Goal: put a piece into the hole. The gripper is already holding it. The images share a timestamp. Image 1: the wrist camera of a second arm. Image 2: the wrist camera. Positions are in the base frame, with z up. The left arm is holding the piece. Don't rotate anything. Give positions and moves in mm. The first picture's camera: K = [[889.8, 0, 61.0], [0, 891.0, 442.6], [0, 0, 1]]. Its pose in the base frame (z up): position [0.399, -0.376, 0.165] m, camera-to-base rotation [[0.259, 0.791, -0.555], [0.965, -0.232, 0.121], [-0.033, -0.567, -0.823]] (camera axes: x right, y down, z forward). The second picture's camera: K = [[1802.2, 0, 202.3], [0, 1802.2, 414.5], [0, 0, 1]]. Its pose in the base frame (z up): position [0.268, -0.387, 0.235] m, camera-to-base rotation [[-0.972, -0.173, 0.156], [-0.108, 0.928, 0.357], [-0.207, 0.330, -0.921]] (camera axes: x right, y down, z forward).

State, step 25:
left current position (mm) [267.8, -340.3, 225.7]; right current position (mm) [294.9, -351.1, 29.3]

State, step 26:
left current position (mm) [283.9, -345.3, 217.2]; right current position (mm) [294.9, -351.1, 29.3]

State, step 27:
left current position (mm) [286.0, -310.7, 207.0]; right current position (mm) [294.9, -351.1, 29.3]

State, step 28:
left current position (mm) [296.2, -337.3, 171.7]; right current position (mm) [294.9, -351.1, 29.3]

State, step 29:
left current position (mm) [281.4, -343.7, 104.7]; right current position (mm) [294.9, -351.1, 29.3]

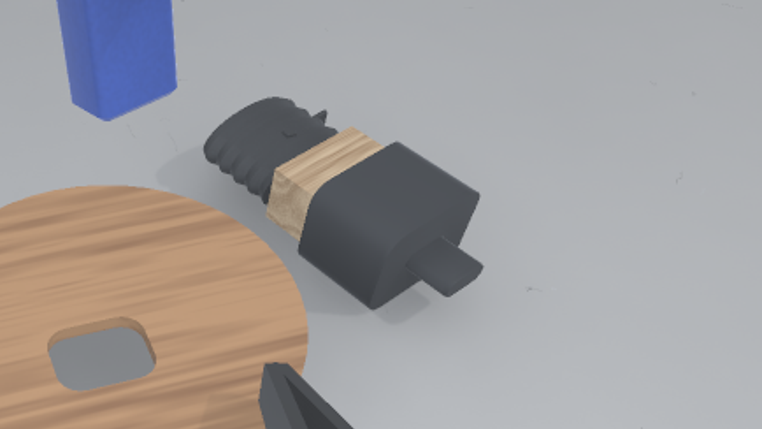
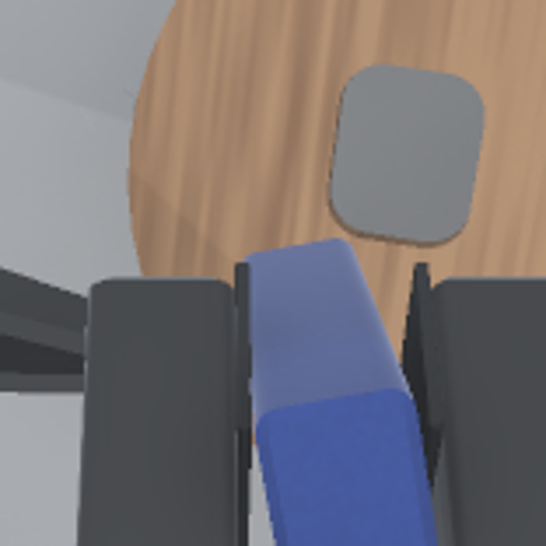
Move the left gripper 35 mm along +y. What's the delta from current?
[0.0, 35.0, 0.0]
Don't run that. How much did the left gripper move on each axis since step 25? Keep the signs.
[13.6, -3.4, -121.0]
